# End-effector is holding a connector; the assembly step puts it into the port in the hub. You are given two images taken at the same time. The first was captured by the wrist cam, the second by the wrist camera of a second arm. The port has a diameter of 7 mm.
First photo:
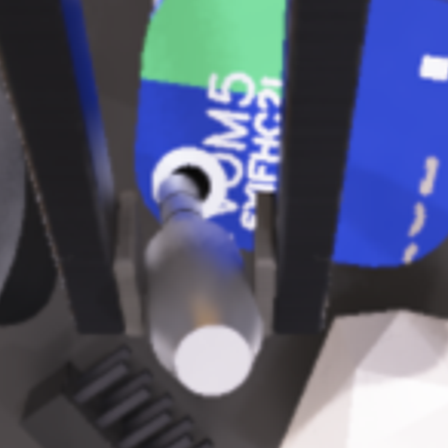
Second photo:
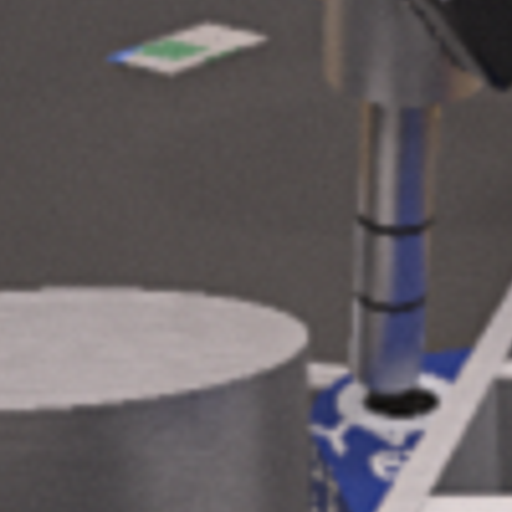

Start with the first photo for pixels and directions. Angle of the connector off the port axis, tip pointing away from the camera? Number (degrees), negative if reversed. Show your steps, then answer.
Tip at [176, 193]
50 mm back along its center line: [206, 331]
If it were straight, that would be at [157, 332]
The difference has a component of 7.3 px towards the camera
At about 7.81 px/mm, that's 7.3 / 7.81 = 0.9 mm
Its rear end leans asin(0.9 / 50) = 1° that way, so its tip points away from the camera
Final answer: 1
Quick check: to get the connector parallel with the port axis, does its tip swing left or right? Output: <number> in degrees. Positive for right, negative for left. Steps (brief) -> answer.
Tip at [176, 193]
50 mm back along its center line: [206, 331]
If it were straight, that would be at [157, 332]
The difference has a component of 49.2 px right
At about 8.56 px/mm, that's 49.2 / 8.56 = 5.7 mm
Its rear end leans asin(5.7 / 50) = 7° that way, so its tip points left
Final answer: 7
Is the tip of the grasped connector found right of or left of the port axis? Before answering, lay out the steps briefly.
Tip at [176, 193], port at [189, 185]
Gap along the axis ≈ 1.3 mm
Pushed straight in, it lands at [177, 190]
Its miss has a component of 11.7 px left
Scale that way ≈ 6.48 px/mm
Offset = 11.7 / 6.48 = 1.8 mm
Final answer: Left
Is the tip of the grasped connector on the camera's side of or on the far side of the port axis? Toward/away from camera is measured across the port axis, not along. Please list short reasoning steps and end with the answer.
The first photo: tip at [176, 193], port at [189, 185]
The second photo: tip at [385, 381], port at [401, 401]
Let g be the gap along the axis, d the offset away from the first photo's camera, and s the offset to the right in the first photo
s ≈ -1.8 mm
In the first photo it looks 1.3 mm out along the axis: 0.31 g + 0.95 d + 0.02 s = 1.3
In the second photo it looks 1.9 mm out along the axis: 0.89 g - 0.12 d - 0.45 s = 1.9
Solving: g = 1.4 mm, d = 1.0 mm
Final answer: Far side
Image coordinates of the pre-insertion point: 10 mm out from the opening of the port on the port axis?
[187, 207]
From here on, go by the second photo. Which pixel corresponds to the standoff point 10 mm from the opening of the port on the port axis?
[401, 300]
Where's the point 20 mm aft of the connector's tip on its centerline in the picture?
[396, 182]
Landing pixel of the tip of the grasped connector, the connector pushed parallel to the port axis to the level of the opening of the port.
[385, 394]
